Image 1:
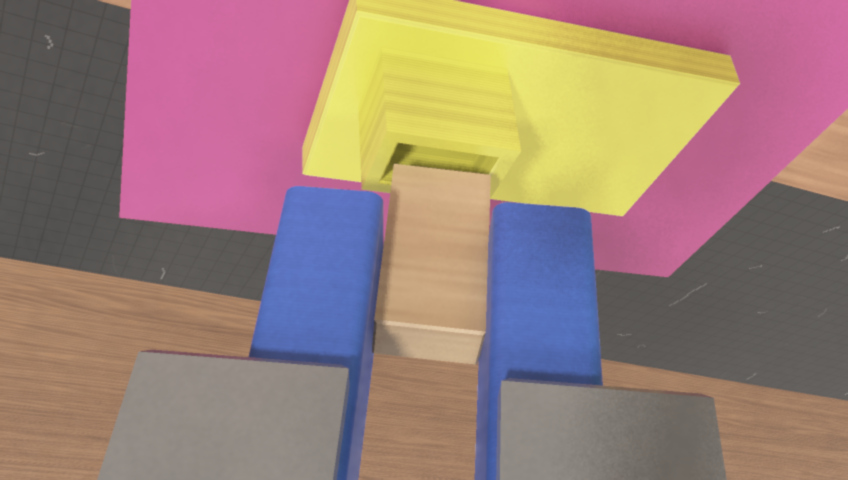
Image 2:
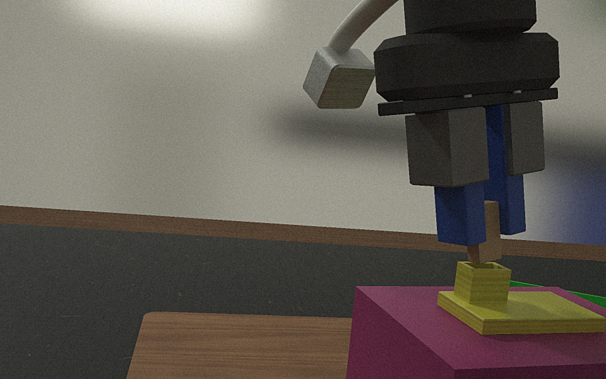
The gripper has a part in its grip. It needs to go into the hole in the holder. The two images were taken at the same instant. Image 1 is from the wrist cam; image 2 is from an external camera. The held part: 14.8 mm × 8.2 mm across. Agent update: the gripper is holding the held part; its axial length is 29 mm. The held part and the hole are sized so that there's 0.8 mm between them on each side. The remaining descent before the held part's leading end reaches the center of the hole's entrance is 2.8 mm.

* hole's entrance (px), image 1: (439, 170)
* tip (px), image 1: (439, 185)
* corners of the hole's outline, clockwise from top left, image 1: (398, 144), (499, 158), (477, 194), (381, 182)
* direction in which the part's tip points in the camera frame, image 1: [0.07, -0.77, 0.63]
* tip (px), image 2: (484, 260)
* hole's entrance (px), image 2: (484, 265)
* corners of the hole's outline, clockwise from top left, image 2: (464, 262), (492, 263), (504, 268), (475, 268)
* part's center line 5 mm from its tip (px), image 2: (484, 250)
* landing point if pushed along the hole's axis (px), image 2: (484, 265)
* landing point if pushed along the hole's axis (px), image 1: (438, 171)

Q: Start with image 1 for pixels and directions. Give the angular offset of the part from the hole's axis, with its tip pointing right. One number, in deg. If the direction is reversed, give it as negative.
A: 7

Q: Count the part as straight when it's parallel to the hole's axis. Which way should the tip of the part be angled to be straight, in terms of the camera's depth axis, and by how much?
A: Toward the camera, 7°

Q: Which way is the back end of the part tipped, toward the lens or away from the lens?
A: Toward the lens

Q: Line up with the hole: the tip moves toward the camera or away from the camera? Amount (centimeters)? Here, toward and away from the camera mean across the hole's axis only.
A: toward, 0.01 cm

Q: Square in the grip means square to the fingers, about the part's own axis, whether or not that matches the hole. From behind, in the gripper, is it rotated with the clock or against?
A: with

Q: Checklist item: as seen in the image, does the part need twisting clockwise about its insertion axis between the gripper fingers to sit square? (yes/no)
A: No

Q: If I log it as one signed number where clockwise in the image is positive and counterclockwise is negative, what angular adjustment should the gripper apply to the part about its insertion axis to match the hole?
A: 12°

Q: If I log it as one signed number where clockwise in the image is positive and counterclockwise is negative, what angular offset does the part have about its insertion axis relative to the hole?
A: -12°

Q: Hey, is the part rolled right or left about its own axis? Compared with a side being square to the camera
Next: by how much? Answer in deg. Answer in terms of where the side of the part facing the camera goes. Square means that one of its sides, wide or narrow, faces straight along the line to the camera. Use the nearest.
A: right, 3 deg
